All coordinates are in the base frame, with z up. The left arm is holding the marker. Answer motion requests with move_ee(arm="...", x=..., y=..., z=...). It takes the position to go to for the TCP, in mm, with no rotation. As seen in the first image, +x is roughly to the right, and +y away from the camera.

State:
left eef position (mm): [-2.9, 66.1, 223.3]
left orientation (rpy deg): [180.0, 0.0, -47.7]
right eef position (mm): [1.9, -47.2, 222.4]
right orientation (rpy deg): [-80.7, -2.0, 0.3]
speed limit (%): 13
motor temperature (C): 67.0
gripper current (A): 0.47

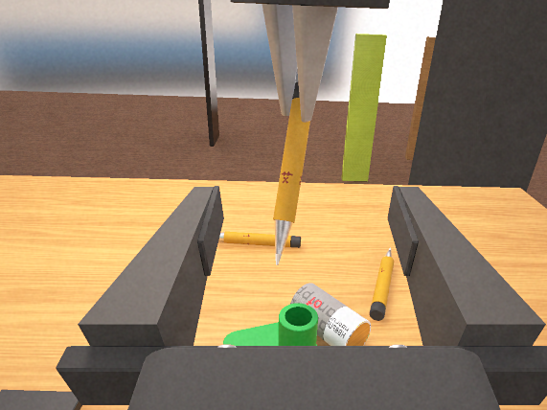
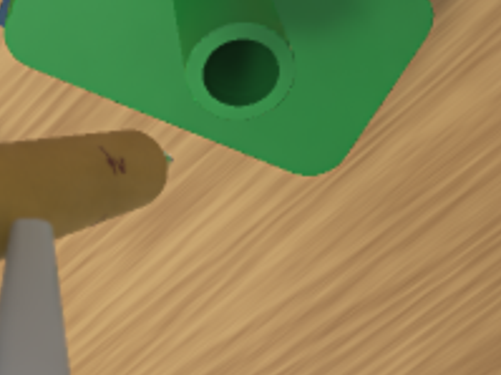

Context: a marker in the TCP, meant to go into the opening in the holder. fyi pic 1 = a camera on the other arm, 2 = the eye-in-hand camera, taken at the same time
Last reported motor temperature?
67.0 C
